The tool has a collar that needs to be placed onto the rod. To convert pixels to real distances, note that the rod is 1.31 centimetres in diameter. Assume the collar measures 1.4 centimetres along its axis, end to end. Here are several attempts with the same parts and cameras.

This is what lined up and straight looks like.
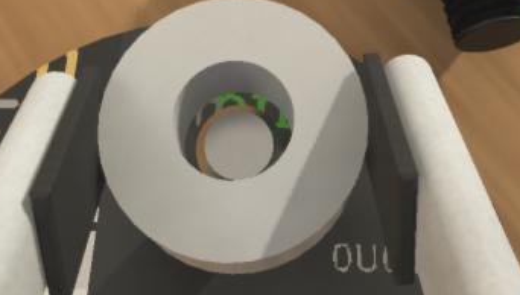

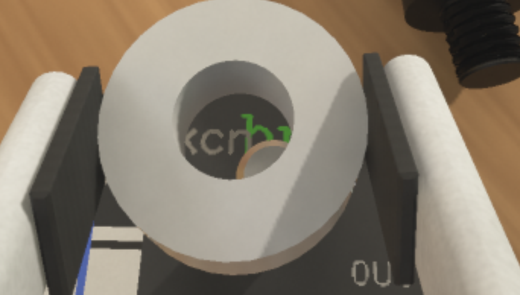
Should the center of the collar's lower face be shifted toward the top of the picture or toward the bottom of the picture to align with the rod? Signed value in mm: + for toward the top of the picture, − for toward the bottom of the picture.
0.2
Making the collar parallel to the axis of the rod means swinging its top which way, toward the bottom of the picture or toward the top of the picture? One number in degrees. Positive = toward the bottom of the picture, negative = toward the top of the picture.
0
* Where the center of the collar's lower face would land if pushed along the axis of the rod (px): [245, 176]

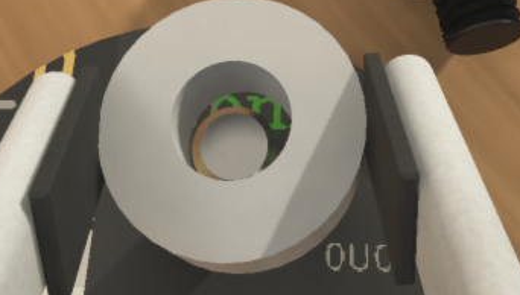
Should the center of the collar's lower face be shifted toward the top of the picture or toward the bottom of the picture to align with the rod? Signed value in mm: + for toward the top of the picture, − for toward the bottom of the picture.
0.4
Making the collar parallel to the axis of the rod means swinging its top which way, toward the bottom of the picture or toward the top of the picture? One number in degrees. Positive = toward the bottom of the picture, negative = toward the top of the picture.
0
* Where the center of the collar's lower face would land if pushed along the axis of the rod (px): [243, 148]
